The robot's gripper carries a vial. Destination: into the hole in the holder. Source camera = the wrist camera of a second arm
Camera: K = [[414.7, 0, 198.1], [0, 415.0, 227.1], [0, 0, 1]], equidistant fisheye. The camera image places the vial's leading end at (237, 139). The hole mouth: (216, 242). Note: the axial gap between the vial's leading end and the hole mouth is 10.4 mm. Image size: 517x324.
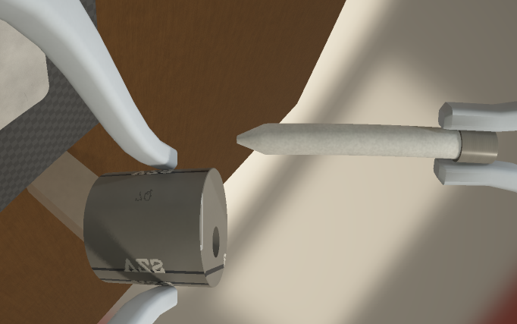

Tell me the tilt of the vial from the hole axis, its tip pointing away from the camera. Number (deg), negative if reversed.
-3
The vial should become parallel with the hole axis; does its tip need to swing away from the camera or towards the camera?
Away
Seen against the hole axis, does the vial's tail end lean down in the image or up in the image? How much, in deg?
Down, 1°
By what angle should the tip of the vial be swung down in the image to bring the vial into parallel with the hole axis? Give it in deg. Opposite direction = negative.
1
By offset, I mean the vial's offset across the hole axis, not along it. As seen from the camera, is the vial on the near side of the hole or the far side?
near
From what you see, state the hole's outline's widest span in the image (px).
31 px
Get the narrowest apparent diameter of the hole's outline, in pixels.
7 px
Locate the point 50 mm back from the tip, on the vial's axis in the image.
(404, 141)
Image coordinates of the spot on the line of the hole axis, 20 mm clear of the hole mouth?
(275, 242)
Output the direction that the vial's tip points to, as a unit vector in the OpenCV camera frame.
[-0.98, -0.01, 0.21]
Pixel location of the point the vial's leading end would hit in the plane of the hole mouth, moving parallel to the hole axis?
(203, 141)
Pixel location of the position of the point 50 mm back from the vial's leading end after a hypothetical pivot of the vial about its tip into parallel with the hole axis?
(406, 137)
